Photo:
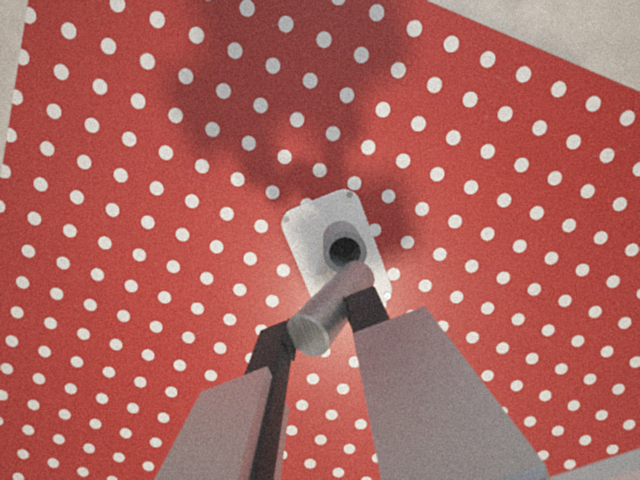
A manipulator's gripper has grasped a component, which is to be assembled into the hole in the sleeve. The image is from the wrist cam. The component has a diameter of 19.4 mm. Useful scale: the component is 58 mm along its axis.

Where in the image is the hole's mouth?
(344, 252)
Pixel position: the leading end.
(358, 276)
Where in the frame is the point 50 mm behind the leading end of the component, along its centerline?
(315, 325)
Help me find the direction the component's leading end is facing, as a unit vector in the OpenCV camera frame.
[0.45, -0.32, 0.83]
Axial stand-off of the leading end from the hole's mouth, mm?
Can't tell exactly from nearly end-on: roughly 13 to 34 mm. A look from the side would settle it.
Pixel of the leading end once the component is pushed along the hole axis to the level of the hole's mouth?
(353, 264)
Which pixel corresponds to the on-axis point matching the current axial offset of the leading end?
(348, 263)
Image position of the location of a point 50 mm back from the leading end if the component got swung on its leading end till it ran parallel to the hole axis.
(372, 317)
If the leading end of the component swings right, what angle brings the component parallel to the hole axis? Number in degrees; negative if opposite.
-28
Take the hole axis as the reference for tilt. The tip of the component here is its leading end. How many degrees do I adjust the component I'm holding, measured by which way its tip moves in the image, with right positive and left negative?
-28°
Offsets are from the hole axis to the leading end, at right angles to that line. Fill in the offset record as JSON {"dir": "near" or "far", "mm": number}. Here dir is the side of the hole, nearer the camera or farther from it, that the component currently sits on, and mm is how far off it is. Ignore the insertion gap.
{"dir": "far", "mm": 8.6}
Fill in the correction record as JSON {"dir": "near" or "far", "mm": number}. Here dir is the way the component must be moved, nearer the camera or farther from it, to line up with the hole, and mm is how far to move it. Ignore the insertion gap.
{"dir": "near", "mm": 8.6}
